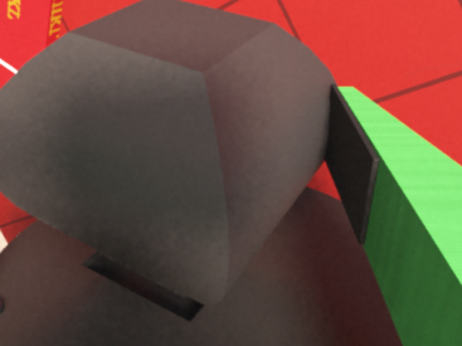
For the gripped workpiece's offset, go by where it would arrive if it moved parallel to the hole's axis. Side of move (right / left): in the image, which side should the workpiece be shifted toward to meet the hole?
Right
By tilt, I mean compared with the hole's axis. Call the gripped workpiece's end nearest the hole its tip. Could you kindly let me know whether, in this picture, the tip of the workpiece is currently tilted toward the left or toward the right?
The tip is tilted toward the left.
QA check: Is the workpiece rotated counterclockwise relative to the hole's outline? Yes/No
Yes
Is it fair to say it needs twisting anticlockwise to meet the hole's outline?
No
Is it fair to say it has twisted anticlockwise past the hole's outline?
Yes
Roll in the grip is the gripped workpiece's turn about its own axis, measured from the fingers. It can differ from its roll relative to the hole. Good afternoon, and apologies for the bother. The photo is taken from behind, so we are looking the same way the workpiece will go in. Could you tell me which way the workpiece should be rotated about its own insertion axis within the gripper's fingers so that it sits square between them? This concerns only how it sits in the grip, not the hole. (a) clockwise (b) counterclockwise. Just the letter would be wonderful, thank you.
b
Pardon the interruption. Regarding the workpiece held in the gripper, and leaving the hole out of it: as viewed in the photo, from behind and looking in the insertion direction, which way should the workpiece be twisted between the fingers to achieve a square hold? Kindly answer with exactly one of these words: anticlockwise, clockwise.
anticlockwise
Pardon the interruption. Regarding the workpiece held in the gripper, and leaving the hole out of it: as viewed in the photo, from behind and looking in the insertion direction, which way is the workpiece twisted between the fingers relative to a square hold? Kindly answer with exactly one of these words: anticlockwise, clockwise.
clockwise
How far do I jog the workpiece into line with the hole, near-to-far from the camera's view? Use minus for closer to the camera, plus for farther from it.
+0.7 mm
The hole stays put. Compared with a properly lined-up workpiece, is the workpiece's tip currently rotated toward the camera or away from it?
The tip is rotated 4° away from the camera.
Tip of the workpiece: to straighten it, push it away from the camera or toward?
Toward
